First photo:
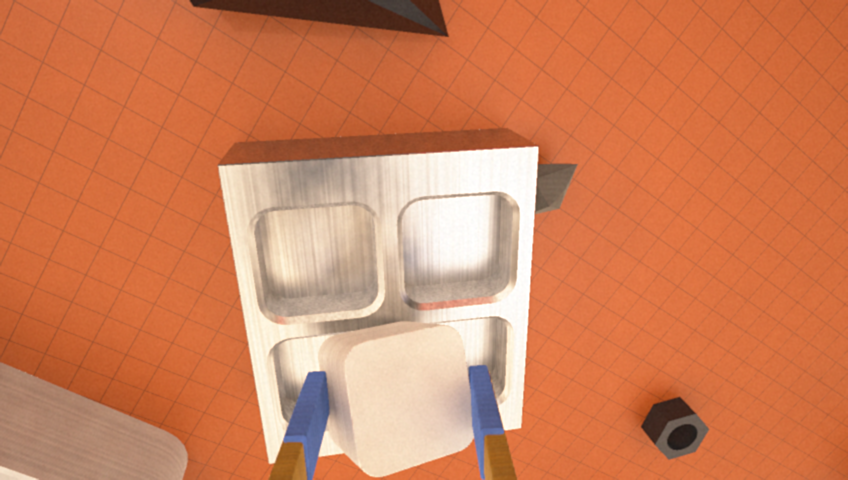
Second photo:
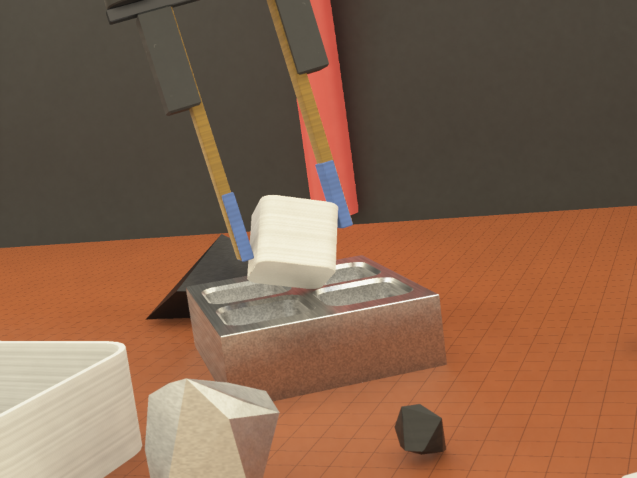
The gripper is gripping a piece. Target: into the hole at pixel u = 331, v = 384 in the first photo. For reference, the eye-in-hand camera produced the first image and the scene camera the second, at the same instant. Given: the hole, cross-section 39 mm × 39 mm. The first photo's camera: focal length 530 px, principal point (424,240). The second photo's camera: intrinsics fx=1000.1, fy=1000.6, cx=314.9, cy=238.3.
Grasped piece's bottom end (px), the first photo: (376,382)
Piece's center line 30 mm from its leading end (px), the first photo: (409,396)
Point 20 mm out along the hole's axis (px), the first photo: (332,421)
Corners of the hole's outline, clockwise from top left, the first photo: (270,344), (381,332), (386,419), (283,432)
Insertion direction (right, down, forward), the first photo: [-0.17, -0.37, 0.91]
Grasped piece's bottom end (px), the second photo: (290,275)
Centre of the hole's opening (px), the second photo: (264,309)
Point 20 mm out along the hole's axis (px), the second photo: (258,268)
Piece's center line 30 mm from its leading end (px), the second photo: (293,217)
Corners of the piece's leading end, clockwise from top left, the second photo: (258,259), (338,268), (319,290), (244,282)
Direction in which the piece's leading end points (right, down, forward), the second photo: [-0.04, 0.94, -0.33]
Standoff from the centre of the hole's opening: 12 mm
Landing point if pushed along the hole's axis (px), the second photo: (293,300)
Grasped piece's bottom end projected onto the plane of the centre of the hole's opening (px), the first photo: (373,362)
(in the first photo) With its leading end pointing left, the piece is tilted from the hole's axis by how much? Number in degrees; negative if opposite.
16
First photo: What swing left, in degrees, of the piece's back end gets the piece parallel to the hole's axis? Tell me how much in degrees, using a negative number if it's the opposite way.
16
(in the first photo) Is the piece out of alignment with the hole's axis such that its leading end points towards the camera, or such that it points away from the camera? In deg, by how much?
Away, 27°
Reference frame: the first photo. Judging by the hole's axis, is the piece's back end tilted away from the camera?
No
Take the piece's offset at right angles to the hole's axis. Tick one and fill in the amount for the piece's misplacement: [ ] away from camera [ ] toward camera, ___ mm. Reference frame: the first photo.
Toward camera, 8 mm
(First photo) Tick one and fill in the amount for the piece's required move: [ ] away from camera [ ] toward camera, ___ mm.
Away from camera, 8 mm
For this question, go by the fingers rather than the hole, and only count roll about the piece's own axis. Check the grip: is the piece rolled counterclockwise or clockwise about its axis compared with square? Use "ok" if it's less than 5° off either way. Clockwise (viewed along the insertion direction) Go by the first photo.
Counterclockwise
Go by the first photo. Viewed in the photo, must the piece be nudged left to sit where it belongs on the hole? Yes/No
Yes
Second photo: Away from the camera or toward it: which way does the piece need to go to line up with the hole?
toward
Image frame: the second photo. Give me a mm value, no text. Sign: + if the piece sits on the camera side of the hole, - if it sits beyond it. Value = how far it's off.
-10
